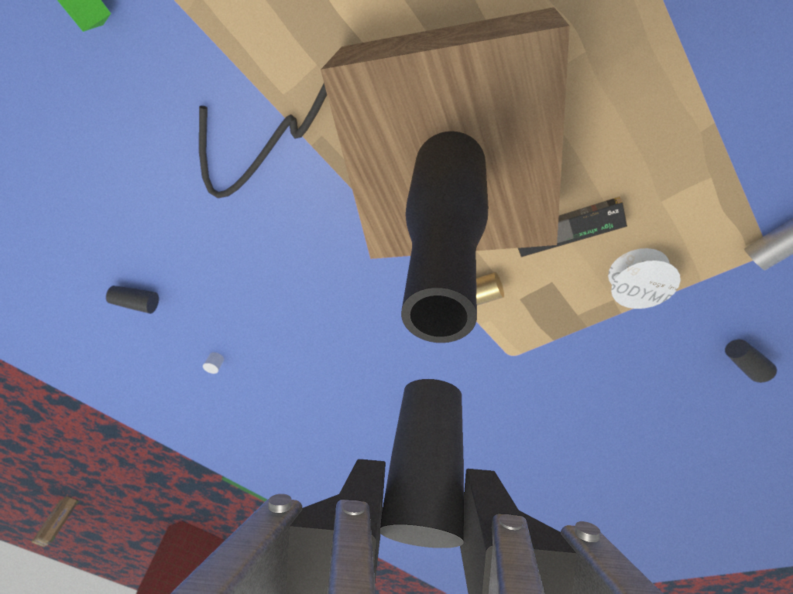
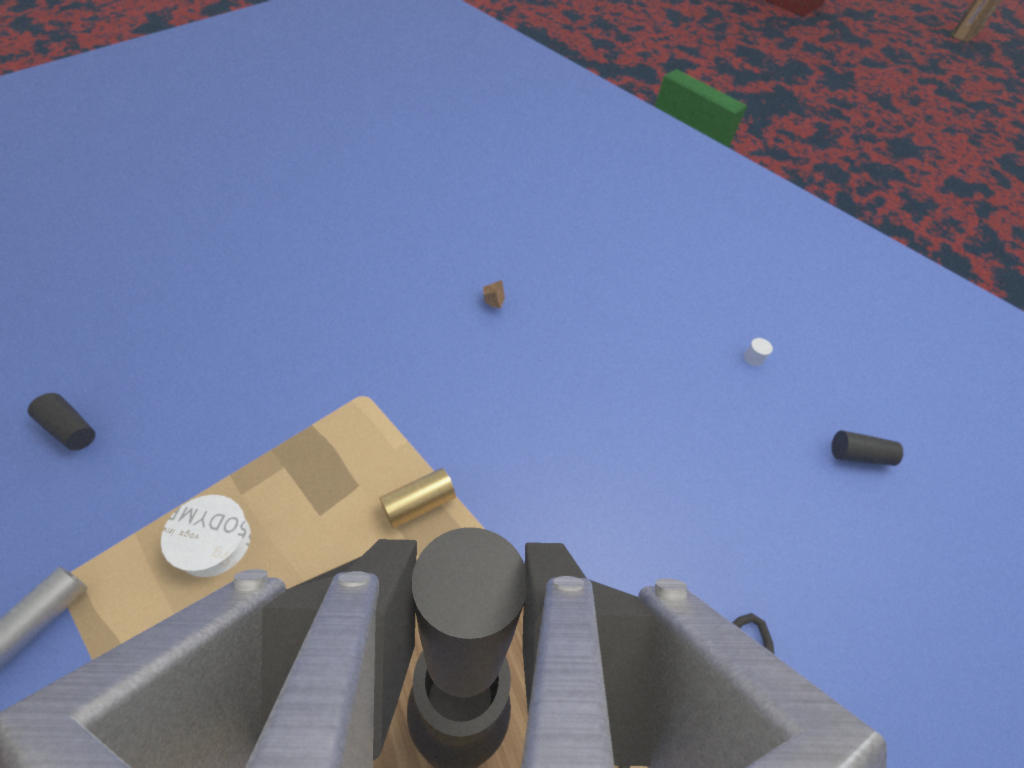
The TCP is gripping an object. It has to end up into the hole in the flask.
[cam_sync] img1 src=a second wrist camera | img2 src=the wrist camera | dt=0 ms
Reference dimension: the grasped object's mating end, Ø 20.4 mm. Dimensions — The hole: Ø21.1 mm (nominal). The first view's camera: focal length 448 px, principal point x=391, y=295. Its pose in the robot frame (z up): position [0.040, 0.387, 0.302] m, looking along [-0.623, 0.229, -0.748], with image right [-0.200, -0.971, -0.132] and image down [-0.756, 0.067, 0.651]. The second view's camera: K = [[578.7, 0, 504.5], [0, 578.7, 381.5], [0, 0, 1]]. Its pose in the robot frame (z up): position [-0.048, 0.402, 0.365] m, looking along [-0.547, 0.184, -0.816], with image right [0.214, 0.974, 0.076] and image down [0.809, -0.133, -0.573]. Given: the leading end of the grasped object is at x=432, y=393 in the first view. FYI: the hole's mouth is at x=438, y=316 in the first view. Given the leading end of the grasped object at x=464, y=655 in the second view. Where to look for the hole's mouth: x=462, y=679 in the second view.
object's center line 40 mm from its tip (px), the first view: x=421, y=534
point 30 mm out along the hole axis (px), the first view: x=433, y=381
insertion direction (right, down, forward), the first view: [0.13, -0.65, 0.75]
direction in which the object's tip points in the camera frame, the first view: [0.13, -0.76, 0.64]
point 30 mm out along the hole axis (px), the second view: x=464, y=660
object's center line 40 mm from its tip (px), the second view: x=470, y=580
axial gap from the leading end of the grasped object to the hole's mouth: 34.7 mm
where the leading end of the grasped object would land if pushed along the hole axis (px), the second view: x=462, y=678
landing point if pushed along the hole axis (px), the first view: x=438, y=317
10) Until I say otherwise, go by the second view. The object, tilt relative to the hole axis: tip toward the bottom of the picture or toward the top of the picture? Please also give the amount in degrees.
down, 9 degrees
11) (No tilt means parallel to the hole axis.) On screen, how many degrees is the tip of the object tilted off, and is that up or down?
9°, down
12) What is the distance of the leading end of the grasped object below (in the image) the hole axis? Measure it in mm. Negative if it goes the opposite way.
-0.2
